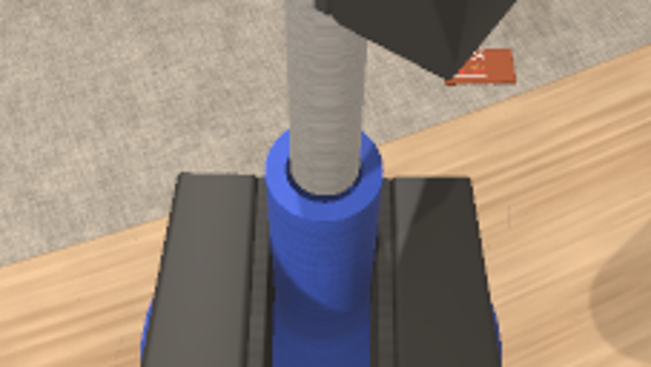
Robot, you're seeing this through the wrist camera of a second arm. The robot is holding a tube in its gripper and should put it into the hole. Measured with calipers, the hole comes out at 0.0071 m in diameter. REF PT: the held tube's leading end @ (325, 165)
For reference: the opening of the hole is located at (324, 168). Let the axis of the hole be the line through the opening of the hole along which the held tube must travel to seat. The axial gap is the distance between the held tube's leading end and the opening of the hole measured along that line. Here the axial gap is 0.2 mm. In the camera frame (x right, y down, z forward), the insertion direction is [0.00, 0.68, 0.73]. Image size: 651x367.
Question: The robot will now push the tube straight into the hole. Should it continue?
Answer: Yes. It's lined up and straight, so push it straight in.
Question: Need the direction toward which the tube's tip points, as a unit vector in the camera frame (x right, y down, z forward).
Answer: [0.00, 0.68, 0.73]
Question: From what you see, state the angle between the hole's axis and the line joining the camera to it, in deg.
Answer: 30 degrees
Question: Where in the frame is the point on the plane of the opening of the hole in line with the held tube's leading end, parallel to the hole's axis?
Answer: (325, 166)
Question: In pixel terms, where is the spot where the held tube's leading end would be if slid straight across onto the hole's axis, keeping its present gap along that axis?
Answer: (324, 168)
